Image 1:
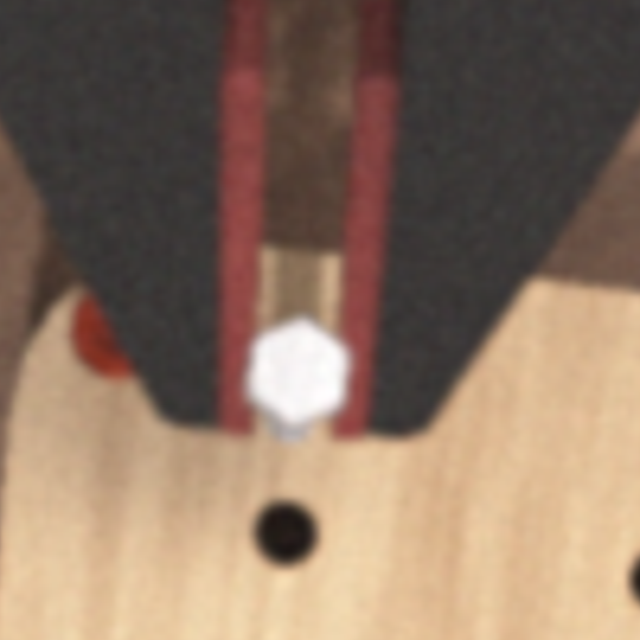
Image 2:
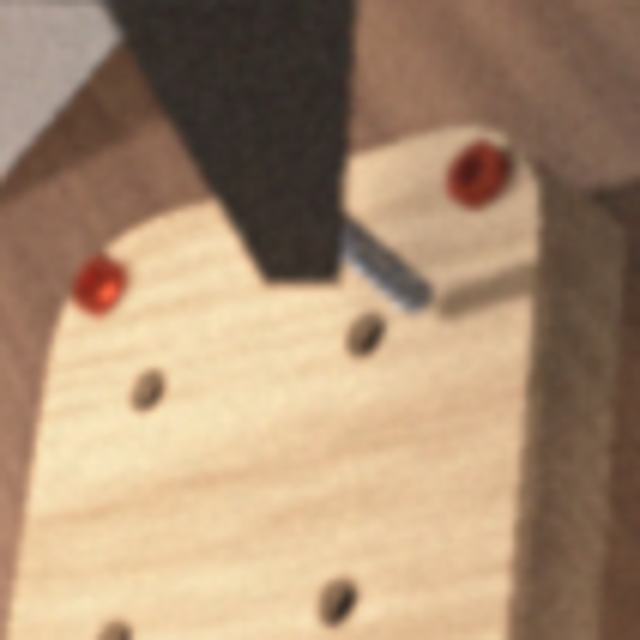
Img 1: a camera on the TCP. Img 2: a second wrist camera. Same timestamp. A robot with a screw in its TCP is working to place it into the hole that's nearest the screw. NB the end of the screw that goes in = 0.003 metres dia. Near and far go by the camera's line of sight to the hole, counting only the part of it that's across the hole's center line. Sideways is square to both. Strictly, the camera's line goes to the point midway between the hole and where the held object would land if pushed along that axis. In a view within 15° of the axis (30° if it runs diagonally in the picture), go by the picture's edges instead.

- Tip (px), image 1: [290, 416]
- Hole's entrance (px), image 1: [285, 533]
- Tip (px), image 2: [418, 299]
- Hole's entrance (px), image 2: [365, 334]
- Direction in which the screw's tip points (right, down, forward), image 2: [0.49, 0.31, 0.81]
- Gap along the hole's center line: 2.1 mm
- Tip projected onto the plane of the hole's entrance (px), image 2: [435, 310]
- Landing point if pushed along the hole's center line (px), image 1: [290, 416]
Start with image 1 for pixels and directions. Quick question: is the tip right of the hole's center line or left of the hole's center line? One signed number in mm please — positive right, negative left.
+0.3
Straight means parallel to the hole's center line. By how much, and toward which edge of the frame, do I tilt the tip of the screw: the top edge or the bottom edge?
6.2° toward the top edge
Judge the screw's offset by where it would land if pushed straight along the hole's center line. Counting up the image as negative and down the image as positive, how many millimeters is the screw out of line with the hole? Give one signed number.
-6.5 mm
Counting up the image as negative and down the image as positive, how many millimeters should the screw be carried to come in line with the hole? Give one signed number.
+6.5 mm
